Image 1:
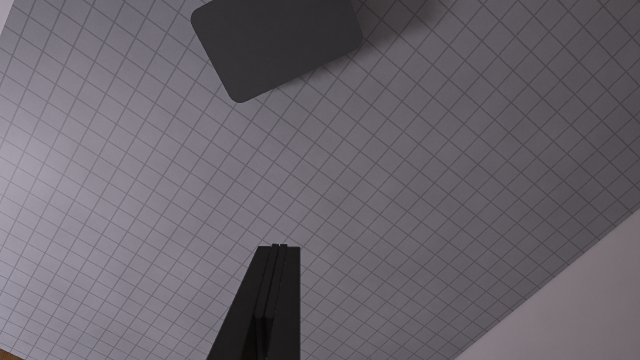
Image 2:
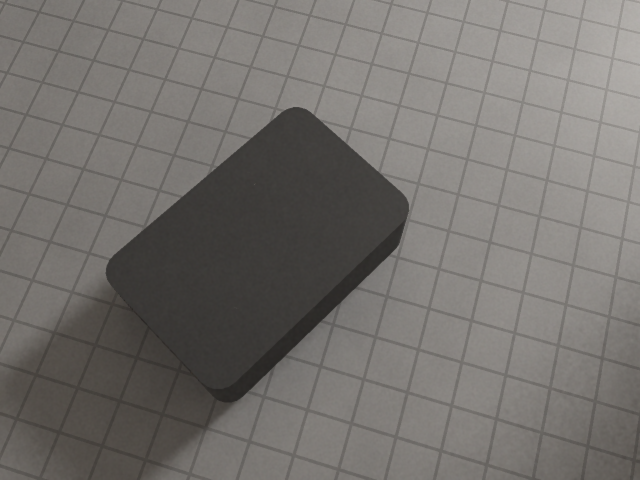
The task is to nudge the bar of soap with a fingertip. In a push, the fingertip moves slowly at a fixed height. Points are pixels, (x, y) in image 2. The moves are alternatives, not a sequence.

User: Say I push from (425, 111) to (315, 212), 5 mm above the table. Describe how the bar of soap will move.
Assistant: It slides along with almost no turn.

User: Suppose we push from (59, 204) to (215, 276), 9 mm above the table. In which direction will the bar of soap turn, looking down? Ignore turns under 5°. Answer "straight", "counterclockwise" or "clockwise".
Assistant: counterclockwise

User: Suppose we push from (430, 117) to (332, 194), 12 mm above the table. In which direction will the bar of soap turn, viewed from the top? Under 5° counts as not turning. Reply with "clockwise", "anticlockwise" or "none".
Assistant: none

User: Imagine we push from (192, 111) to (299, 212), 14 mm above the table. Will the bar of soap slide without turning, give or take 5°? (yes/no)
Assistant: no

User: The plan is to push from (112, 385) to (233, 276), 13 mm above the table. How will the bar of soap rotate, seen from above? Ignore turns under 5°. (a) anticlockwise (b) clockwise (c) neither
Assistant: c

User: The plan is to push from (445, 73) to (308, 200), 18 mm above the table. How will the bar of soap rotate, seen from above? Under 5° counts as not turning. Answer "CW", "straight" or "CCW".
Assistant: straight

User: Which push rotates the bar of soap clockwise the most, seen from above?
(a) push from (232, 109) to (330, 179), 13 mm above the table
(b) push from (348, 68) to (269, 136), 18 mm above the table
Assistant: (a)
